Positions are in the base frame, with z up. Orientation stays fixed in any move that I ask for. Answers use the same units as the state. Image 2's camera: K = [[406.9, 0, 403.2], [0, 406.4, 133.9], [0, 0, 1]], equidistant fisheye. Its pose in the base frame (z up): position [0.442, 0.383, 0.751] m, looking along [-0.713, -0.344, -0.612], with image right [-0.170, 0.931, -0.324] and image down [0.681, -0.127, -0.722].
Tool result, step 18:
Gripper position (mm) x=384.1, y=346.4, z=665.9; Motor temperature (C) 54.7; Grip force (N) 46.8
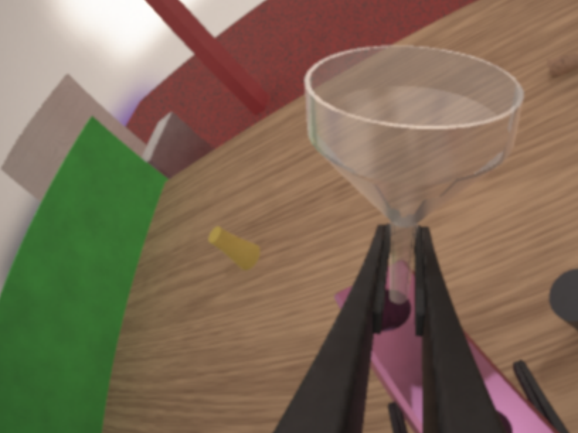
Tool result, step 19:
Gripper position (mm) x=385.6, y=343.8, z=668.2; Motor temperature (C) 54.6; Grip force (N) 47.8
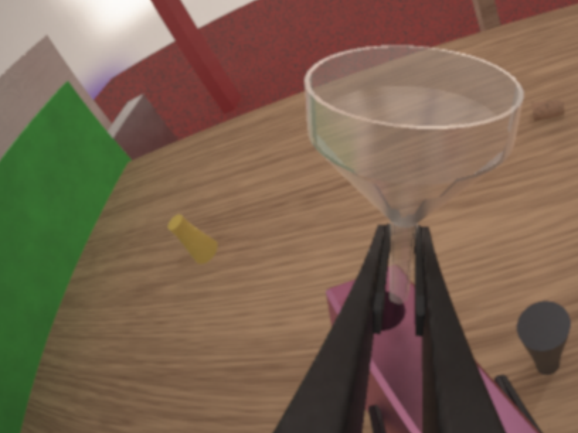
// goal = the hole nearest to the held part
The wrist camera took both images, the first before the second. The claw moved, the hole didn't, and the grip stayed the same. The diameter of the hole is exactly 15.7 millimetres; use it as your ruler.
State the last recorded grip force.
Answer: 47.8 N

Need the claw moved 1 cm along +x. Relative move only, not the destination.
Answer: x=10.0, y=0.0, z=0.0

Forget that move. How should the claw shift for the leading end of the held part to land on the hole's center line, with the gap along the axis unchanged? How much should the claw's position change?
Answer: x=-0.9, y=-5.4, z=1.6

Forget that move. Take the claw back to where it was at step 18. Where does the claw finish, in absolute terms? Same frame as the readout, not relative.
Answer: x=384.1, y=346.4, z=665.9
